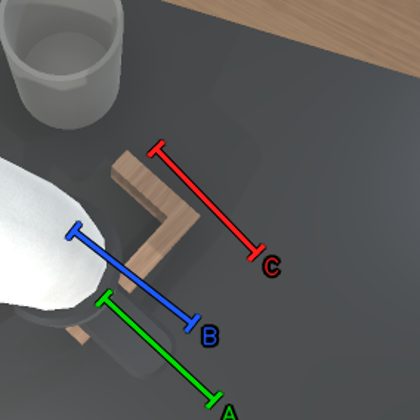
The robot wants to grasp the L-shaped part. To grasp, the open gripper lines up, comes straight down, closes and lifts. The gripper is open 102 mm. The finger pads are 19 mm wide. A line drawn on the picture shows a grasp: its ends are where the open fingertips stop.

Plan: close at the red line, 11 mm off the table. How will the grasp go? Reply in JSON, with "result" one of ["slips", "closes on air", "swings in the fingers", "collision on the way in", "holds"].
{"result": "closes on air"}
